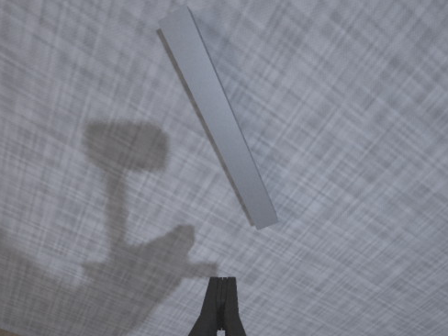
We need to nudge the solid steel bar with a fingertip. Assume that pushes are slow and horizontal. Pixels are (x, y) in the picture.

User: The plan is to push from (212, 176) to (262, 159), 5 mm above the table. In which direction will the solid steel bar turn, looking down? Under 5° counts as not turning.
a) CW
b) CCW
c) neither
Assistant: b
